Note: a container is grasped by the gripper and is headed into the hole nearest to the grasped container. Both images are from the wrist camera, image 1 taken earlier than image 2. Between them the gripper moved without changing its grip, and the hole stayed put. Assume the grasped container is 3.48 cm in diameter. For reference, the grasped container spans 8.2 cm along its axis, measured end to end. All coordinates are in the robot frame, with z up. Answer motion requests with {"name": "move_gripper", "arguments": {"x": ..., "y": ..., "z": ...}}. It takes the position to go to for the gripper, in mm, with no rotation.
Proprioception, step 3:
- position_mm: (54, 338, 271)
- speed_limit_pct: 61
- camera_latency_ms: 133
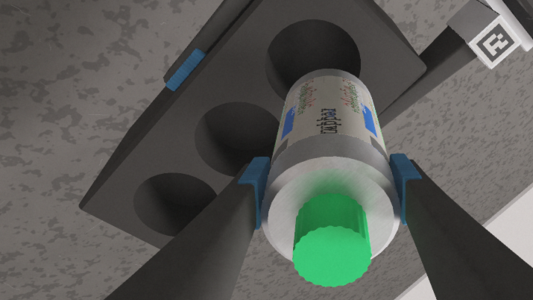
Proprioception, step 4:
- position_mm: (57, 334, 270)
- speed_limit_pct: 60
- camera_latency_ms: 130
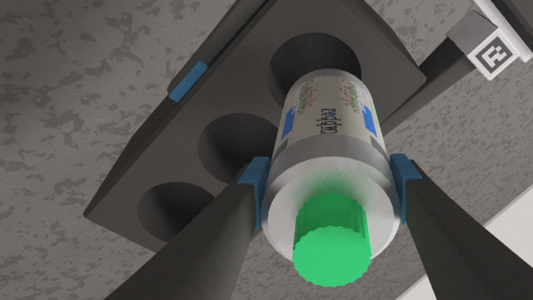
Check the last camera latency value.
130 ms
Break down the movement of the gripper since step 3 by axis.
(3, -4, -1)
